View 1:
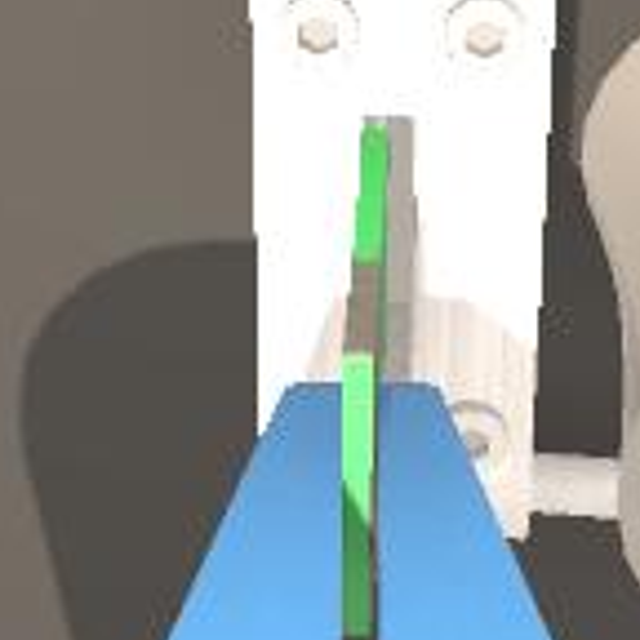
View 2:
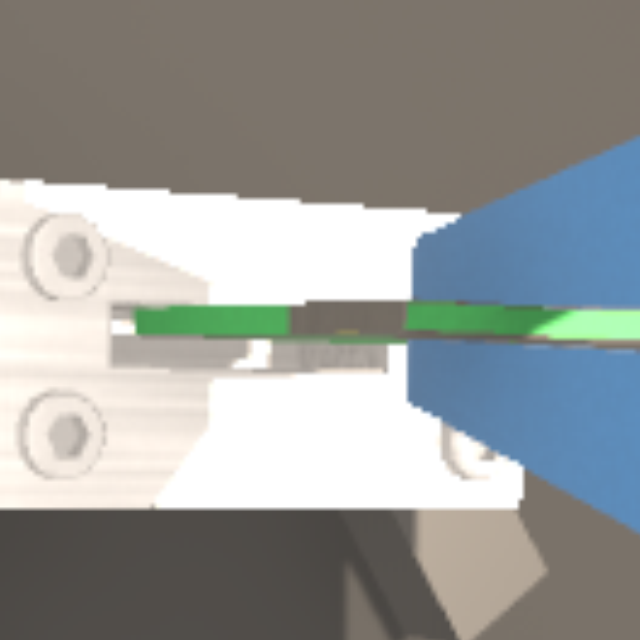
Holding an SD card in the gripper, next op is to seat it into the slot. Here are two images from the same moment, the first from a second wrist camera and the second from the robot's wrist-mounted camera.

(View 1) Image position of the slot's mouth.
(386, 255)
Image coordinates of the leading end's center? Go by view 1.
(374, 252)
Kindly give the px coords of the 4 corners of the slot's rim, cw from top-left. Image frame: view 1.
(361, 117), (415, 118), (410, 384), (359, 382)
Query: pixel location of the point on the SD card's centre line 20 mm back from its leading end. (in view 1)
(364, 395)
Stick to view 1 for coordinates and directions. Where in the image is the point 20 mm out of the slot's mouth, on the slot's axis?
(378, 398)
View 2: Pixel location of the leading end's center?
(261, 327)
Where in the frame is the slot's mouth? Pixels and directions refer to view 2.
(257, 339)
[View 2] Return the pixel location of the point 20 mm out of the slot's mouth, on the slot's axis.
(424, 339)
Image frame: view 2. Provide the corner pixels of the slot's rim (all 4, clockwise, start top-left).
(113, 304), (392, 317), (391, 372), (112, 363)
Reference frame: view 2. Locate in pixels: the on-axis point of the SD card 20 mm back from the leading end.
(429, 324)
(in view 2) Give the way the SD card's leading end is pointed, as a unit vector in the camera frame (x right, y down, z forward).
[-0.42, 0.03, 0.91]
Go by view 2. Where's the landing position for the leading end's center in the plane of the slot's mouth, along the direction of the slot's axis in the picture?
(260, 327)
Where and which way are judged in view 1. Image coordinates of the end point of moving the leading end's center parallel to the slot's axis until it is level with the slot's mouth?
(374, 251)
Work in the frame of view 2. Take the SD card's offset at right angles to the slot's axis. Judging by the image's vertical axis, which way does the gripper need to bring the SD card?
Down
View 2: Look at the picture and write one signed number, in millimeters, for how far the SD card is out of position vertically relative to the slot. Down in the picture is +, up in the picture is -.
-1.0 mm
